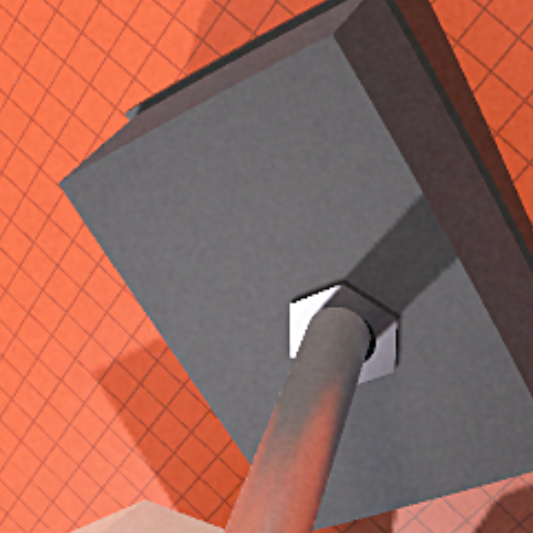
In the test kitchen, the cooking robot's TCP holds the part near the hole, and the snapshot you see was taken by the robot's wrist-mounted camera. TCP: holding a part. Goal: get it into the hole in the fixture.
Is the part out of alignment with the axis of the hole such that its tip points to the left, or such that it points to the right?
left

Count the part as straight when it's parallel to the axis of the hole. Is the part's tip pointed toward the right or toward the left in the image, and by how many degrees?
Toward the left, 3°

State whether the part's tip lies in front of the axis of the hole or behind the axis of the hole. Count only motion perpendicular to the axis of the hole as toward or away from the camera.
in front

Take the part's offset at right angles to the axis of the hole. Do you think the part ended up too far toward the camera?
Yes

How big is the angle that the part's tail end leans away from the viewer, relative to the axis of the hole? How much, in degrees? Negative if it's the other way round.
-1

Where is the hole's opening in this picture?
(342, 338)

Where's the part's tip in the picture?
(338, 334)

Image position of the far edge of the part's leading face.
(327, 358)

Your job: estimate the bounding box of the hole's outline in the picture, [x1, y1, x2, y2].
[309, 309, 375, 367]

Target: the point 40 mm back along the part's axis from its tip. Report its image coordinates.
(286, 482)

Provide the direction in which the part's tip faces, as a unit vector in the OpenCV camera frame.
[0.25, -0.54, 0.81]

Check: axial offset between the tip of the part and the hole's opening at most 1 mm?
yes

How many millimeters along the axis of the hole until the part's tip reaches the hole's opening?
0.4 mm

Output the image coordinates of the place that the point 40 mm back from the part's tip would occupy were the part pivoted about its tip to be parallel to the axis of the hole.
(272, 479)

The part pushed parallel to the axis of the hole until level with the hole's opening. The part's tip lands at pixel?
(339, 333)
